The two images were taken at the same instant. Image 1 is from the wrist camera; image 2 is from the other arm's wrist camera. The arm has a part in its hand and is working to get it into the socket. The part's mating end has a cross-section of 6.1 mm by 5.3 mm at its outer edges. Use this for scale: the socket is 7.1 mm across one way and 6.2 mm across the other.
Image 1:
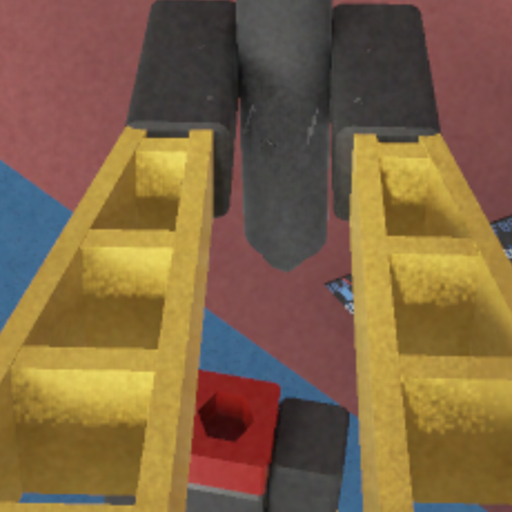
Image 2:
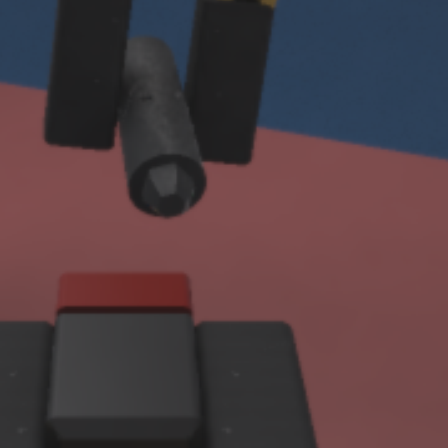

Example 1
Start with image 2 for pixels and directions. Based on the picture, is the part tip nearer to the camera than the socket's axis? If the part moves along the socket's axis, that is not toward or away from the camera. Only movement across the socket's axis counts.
No
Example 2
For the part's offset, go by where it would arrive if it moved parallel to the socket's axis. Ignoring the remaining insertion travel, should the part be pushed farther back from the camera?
No.
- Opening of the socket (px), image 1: (226, 416)
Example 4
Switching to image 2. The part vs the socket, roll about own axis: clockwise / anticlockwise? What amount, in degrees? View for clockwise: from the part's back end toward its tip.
Clockwise, 15°
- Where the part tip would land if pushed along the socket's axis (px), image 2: (181, 340)
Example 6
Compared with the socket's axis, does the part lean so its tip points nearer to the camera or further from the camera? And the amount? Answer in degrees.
Further, 1°
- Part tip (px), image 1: (285, 260)
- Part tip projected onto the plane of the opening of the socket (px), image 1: (270, 411)
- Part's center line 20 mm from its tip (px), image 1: (284, 133)
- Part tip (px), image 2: (171, 205)
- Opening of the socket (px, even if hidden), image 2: (124, 325)
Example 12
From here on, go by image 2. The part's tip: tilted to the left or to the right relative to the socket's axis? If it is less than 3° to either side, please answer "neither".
Right
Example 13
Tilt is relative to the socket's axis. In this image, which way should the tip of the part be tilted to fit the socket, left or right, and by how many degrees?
Left, 4 degrees
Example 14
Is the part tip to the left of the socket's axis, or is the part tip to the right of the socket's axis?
Right
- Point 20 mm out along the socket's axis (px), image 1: (232, 313)
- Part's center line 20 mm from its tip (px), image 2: (156, 132)
